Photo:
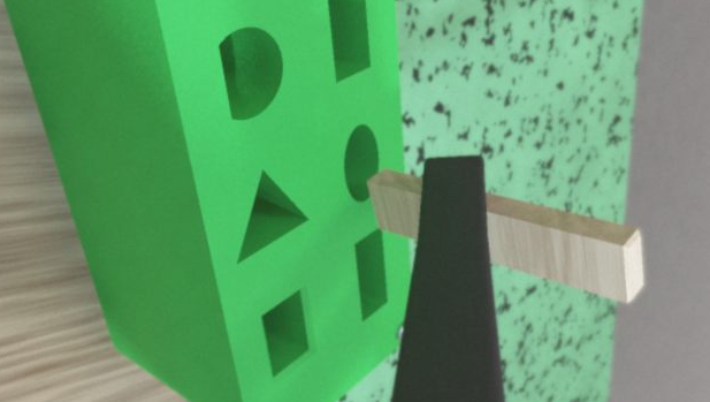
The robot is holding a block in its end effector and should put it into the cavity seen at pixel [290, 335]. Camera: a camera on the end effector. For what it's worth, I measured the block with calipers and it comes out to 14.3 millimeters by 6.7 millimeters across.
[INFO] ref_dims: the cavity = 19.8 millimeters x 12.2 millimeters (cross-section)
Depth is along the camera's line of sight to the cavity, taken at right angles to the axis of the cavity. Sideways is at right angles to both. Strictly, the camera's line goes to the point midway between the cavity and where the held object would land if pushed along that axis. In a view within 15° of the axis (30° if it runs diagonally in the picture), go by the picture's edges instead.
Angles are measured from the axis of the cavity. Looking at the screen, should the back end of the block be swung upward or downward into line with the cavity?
downward
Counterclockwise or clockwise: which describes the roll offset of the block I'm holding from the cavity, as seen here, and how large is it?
Counterclockwise, 4.7°.
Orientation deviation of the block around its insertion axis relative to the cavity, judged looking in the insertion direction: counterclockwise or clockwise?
counterclockwise
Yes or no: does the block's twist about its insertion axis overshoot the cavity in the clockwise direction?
No
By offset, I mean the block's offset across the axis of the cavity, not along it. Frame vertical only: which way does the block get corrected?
Toward the bottom
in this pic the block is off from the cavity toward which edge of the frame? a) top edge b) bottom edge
a
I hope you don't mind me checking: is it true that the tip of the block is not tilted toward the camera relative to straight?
Yes
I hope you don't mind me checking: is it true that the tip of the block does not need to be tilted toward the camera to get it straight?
No
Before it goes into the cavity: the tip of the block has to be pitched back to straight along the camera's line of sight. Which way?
Toward the lens
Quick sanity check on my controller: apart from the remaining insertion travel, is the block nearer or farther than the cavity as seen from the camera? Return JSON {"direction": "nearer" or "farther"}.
{"direction": "farther"}
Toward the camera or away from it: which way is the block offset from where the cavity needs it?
Away
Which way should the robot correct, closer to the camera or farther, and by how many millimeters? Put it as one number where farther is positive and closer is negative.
-3 mm
